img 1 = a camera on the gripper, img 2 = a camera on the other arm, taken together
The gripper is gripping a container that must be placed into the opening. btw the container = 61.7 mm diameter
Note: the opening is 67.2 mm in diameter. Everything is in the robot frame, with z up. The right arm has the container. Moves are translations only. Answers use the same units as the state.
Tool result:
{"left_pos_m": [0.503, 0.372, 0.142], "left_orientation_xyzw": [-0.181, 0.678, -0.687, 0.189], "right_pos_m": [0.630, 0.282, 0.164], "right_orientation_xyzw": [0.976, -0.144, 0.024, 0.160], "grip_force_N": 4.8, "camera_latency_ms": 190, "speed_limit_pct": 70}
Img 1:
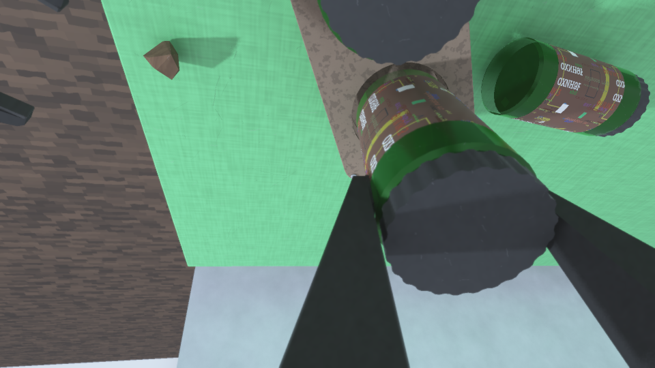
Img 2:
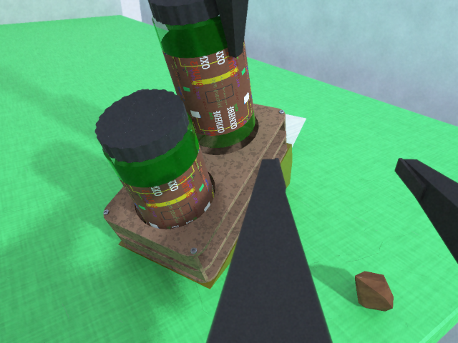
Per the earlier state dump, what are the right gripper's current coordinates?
[0.630, 0.282, 0.164]
